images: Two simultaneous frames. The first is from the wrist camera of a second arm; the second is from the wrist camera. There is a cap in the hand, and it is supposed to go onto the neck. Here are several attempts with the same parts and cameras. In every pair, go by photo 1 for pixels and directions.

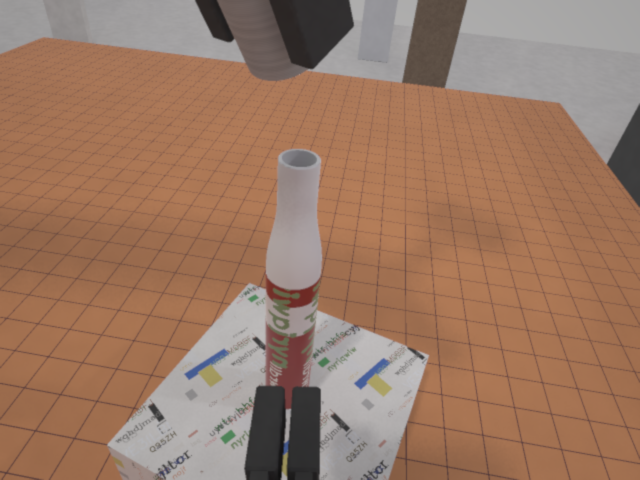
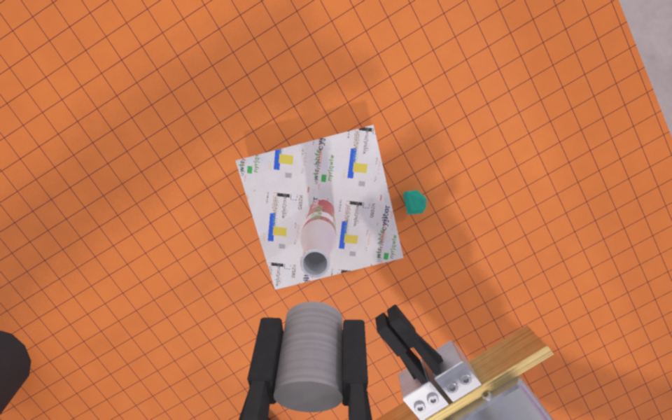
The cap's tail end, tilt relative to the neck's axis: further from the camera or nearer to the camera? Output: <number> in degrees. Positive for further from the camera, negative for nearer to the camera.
-20
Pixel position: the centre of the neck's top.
x=299, y=158
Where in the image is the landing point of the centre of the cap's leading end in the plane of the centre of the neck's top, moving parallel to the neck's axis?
x=282, y=169

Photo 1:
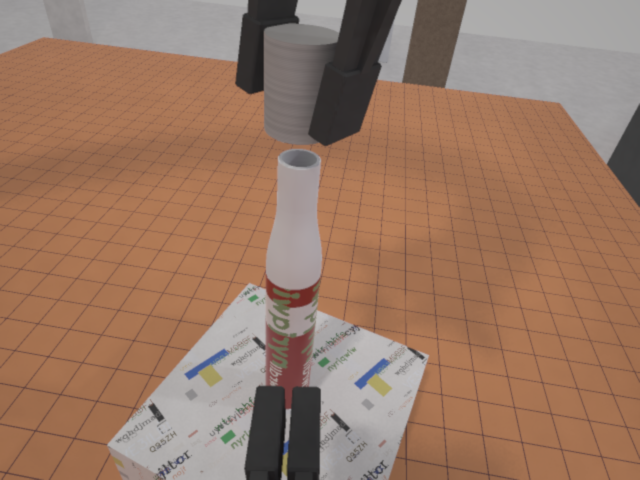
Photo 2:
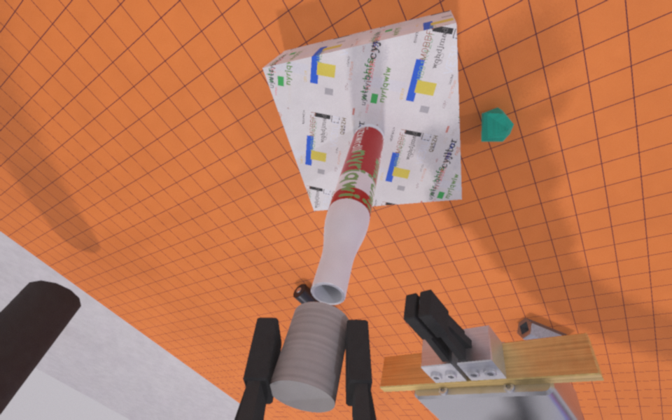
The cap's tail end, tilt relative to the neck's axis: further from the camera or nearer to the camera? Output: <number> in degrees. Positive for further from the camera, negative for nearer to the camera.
0
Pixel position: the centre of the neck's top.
x=299, y=158
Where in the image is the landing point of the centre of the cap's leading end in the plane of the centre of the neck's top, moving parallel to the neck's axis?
x=297, y=159

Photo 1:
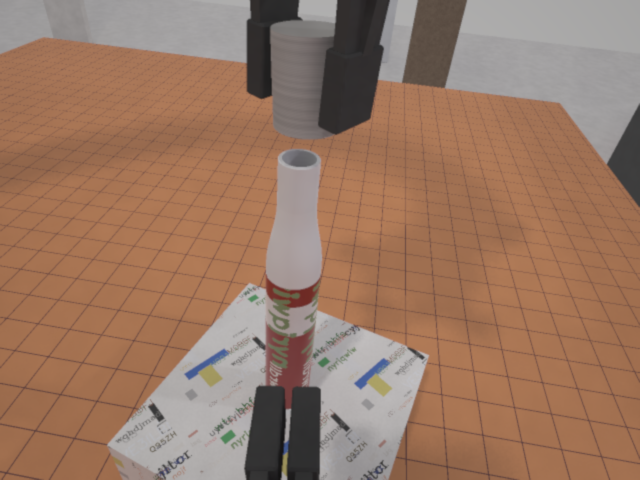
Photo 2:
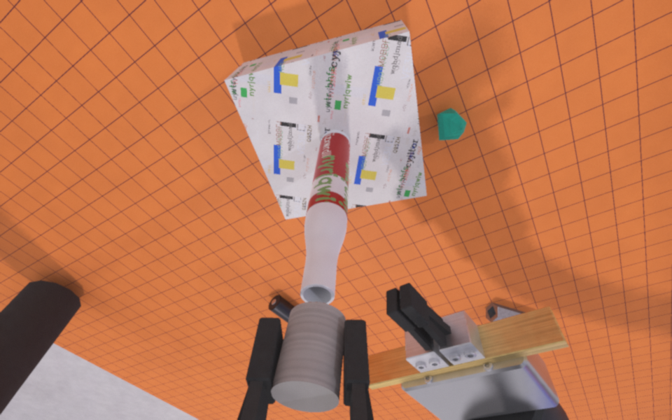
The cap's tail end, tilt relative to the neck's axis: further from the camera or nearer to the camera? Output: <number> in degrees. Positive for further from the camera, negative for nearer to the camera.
2
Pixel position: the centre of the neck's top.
x=299, y=158
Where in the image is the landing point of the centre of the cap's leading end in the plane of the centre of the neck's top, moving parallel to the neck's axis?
x=305, y=158

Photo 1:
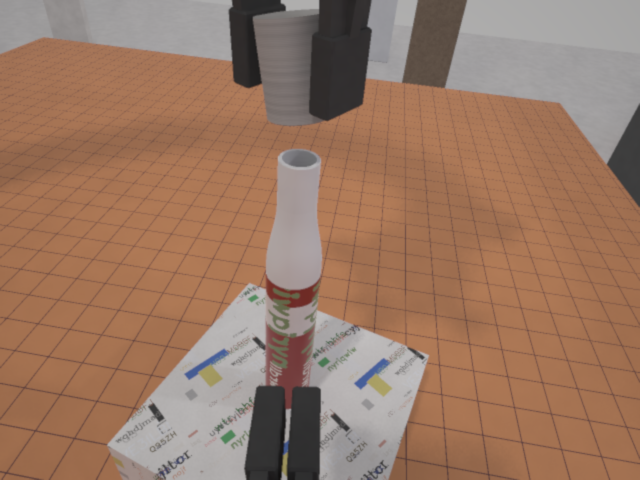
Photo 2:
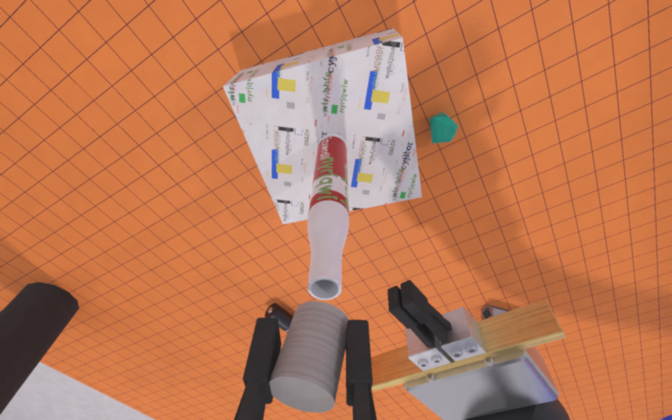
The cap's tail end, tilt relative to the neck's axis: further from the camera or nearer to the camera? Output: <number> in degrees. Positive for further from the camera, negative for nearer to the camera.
7
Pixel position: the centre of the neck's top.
x=299, y=158
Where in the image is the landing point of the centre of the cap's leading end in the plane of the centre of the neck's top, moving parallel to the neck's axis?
x=299, y=158
